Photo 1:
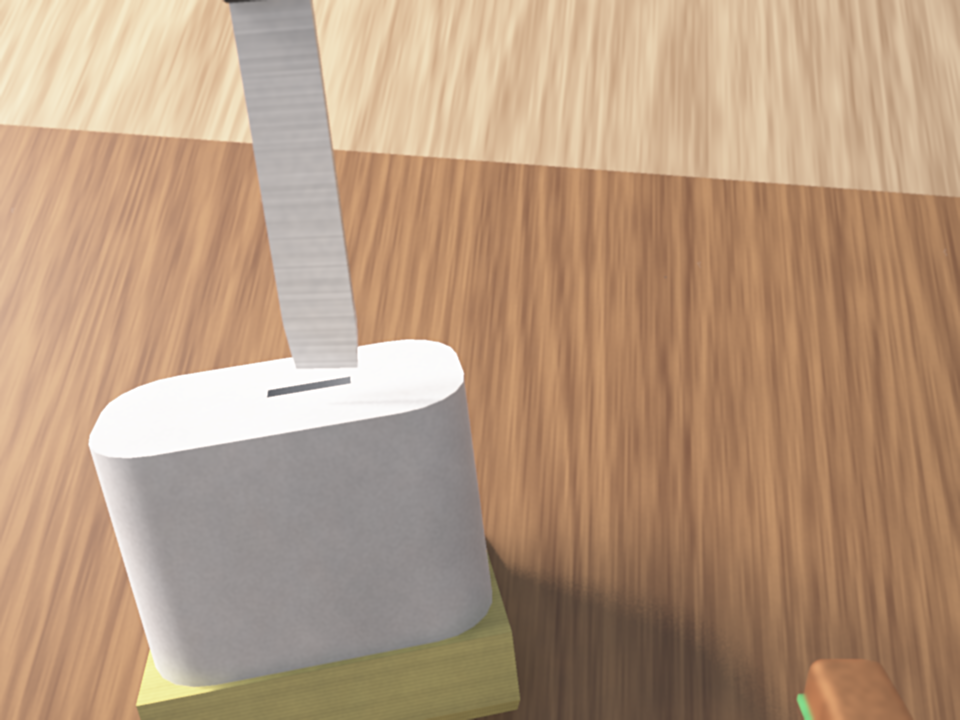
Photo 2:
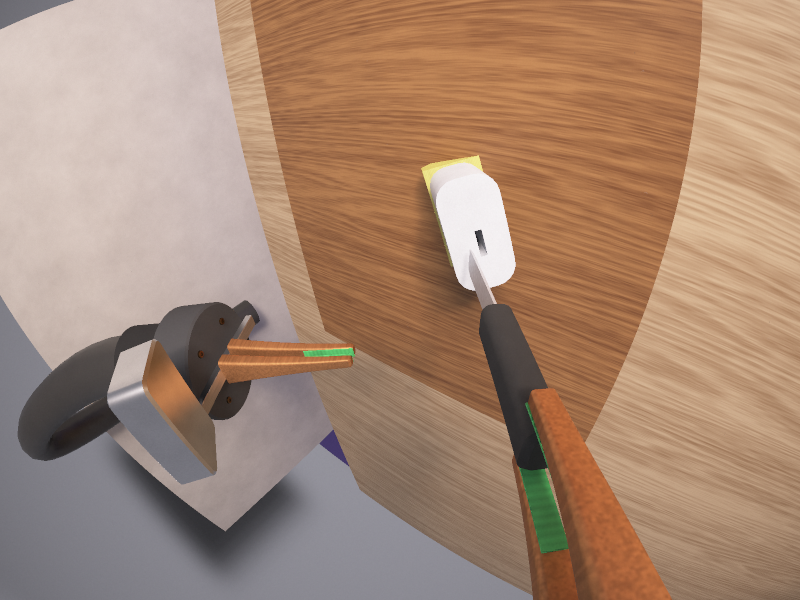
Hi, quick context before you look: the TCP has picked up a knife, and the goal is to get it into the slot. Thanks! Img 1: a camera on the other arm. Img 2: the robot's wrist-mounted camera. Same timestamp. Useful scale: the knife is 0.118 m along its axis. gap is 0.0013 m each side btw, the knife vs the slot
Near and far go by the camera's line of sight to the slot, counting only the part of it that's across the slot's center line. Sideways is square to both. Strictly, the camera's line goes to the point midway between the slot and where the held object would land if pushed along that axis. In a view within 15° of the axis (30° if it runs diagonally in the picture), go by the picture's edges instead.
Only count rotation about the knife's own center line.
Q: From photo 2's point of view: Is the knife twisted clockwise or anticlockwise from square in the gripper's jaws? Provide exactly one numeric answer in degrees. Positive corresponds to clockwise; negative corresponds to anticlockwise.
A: 0
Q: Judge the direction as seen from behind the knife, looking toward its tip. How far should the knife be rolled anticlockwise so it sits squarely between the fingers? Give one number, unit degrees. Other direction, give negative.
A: 0
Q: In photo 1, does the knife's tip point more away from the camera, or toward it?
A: away
